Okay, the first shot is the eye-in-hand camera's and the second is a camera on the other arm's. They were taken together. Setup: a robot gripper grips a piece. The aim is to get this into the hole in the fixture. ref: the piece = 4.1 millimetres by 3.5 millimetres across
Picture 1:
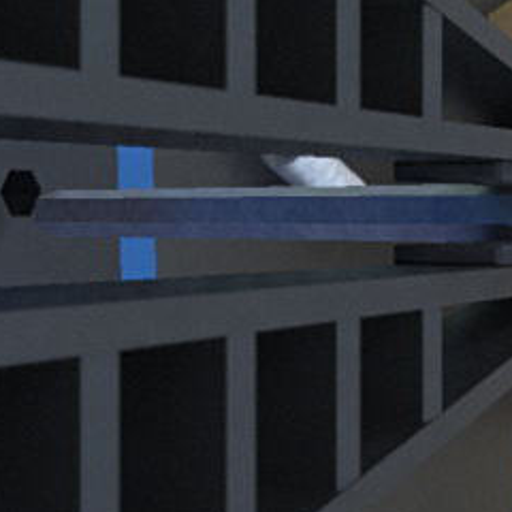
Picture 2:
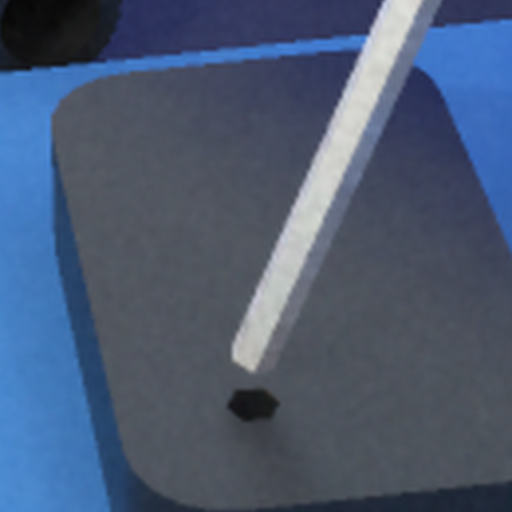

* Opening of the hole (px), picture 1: (21, 192)
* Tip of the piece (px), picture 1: (53, 213)
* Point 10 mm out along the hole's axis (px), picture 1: (122, 188)
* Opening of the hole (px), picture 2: (253, 403)
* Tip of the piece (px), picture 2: (251, 360)
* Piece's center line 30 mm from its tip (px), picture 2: (383, 66)
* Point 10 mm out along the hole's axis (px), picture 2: (257, 314)
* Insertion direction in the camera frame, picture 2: [0.06, 0.72, 0.69]
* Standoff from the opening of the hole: 3.2 mm
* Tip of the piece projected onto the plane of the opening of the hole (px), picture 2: (250, 388)
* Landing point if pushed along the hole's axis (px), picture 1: (21, 214)
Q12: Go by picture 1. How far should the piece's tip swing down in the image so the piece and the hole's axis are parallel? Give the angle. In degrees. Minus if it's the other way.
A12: 1
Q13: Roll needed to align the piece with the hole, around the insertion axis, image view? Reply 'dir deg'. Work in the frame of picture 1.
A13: cw 22
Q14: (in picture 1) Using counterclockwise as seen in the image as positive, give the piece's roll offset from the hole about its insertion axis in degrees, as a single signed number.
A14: 22
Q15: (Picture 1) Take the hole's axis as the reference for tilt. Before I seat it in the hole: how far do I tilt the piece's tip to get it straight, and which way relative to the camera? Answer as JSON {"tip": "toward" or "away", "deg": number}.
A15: {"tip": "toward", "deg": 19}
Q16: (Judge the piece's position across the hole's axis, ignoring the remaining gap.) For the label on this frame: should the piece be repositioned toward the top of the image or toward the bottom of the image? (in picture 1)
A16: Top
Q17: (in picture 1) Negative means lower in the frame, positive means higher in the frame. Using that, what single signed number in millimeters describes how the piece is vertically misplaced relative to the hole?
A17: -1.9 mm
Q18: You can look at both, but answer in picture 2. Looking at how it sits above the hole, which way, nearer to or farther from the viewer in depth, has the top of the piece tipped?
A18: Away from the viewer
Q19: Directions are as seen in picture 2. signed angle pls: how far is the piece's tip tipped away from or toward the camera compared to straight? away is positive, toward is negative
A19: -6°
